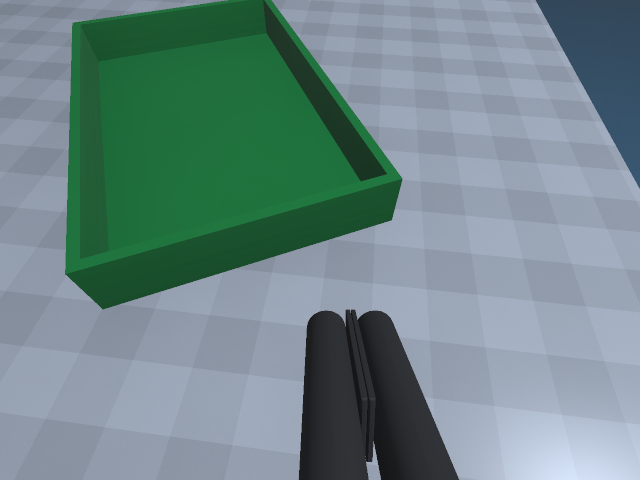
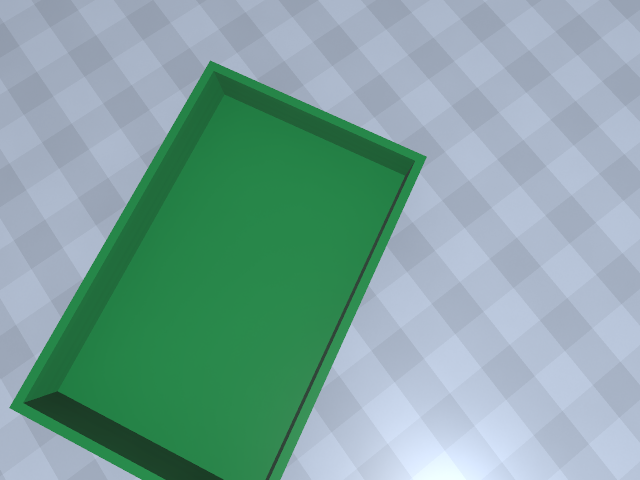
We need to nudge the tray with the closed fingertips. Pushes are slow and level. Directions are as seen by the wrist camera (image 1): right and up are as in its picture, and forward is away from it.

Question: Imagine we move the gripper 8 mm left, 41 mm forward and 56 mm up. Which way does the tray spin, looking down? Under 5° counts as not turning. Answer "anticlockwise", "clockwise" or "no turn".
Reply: anticlockwise

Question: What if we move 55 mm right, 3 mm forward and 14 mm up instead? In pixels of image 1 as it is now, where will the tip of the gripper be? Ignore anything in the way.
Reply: [524, 283]
